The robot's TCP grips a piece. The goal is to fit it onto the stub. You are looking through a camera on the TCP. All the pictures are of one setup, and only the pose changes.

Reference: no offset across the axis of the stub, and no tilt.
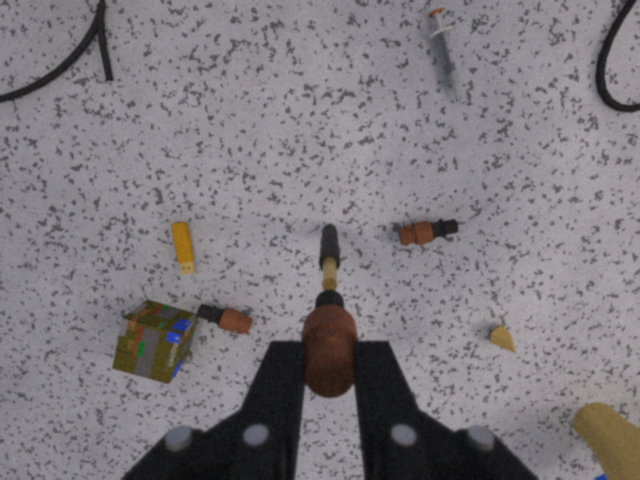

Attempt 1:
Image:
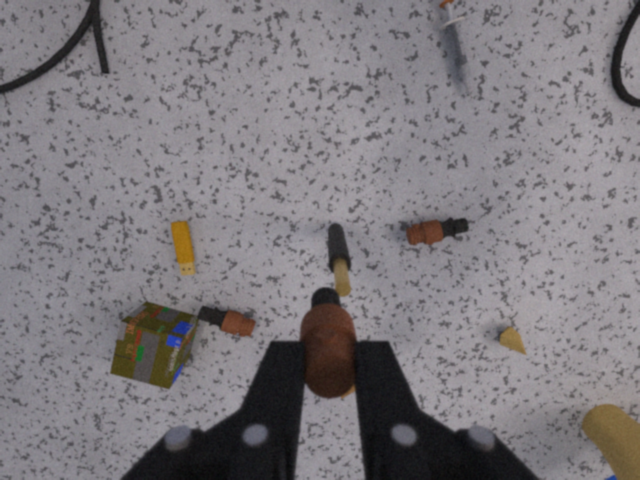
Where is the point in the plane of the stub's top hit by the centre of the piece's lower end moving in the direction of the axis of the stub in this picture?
(325, 289)

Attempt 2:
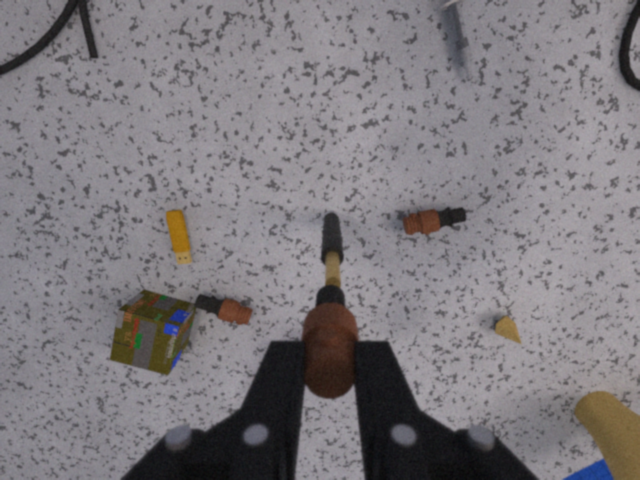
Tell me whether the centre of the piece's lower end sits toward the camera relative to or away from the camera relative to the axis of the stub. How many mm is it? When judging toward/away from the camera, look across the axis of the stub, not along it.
Away, 1 mm
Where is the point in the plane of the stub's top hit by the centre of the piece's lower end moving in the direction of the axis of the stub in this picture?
(330, 286)

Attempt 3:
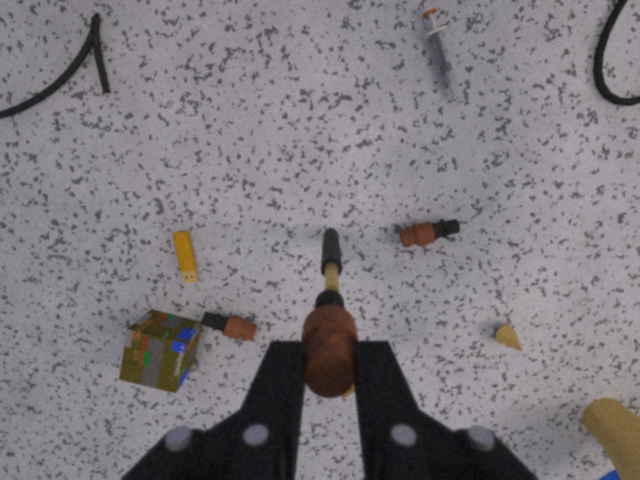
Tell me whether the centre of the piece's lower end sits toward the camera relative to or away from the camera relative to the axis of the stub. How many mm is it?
Toward, 4 mm
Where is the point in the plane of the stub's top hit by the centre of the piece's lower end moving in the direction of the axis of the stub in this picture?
(329, 285)

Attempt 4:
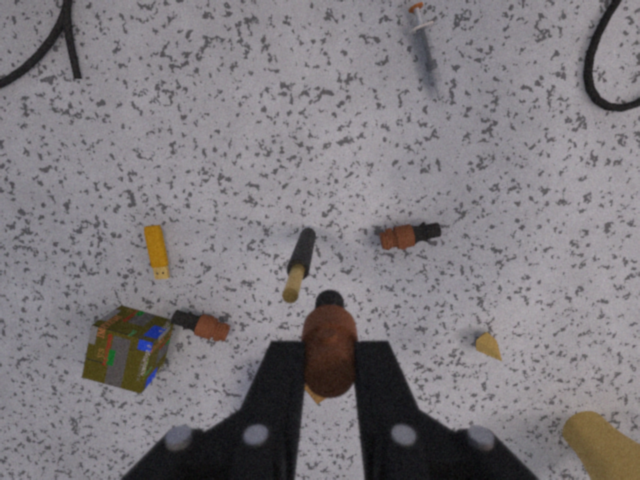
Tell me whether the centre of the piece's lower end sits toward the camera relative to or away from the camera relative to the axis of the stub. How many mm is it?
Toward, 4 mm
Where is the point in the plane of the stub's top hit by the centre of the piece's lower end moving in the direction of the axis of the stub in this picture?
(329, 293)

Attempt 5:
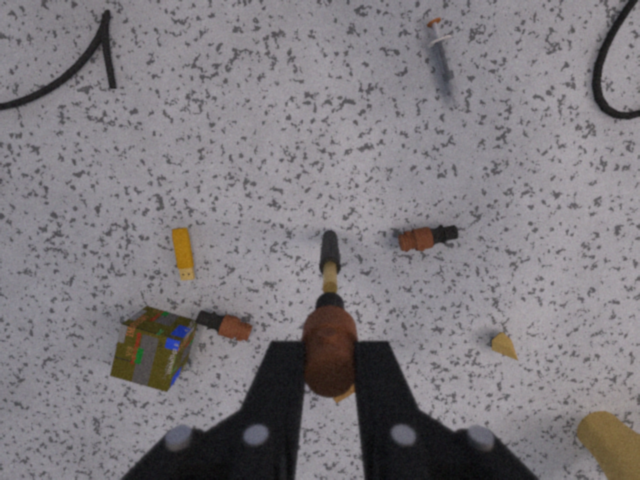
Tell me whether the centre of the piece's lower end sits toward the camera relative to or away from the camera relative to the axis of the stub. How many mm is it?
0 mm
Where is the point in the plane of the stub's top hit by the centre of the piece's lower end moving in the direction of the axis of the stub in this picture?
(329, 288)

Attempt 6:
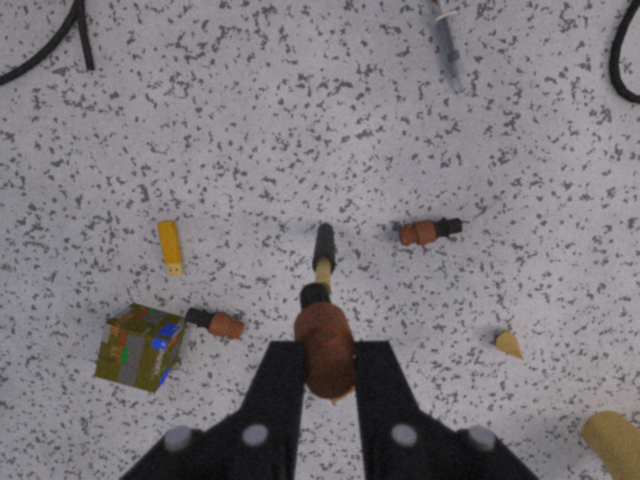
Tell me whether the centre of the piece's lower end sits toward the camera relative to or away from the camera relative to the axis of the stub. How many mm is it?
0 mm
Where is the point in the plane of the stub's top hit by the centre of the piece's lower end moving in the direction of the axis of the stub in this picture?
(314, 290)

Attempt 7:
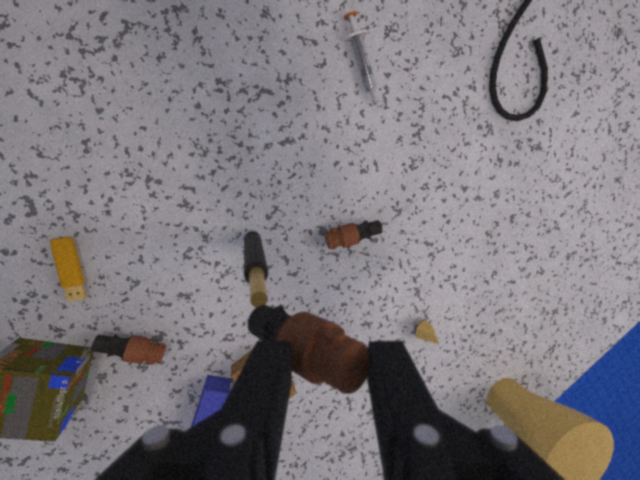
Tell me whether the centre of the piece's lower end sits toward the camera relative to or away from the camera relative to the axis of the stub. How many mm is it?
Away, 3 mm
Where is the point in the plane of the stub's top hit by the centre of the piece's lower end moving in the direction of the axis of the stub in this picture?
(259, 306)
